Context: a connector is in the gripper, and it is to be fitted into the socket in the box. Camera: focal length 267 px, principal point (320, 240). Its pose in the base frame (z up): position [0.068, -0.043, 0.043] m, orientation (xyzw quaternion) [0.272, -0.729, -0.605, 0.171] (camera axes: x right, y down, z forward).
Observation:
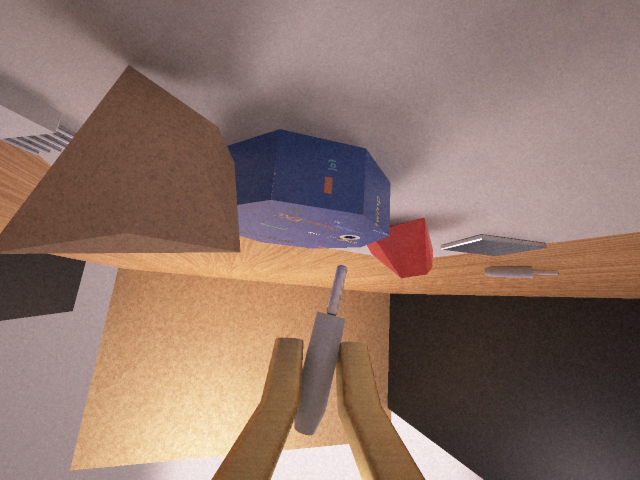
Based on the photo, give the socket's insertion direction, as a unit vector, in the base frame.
[0.00, 0.00, -1.00]
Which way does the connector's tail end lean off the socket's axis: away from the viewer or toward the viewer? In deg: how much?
Toward, 4 degrees
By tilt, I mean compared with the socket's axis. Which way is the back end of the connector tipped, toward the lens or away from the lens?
Toward the lens
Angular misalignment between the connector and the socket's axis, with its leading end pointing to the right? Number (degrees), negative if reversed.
9
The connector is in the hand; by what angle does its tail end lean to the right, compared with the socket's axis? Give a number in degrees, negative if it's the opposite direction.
-9
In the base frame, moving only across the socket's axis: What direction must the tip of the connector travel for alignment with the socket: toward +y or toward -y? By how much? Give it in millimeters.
-y, 2 mm
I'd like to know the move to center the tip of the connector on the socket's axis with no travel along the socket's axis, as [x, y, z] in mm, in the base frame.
[-0.5, -2.4, 0.0]
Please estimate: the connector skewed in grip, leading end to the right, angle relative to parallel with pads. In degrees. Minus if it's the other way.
10
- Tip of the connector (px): (342, 266)
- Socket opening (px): (349, 237)
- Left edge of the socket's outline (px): (343, 236)
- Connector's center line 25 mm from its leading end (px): (326, 335)
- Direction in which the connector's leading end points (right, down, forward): [0.25, -0.93, 0.26]
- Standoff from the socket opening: 11 mm
